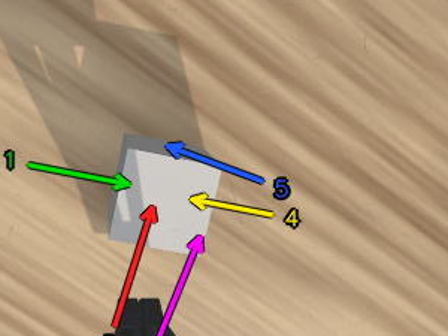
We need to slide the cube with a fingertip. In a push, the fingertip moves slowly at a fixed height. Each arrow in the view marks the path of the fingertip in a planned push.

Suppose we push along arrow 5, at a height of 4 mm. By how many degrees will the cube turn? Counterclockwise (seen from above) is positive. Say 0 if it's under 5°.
45
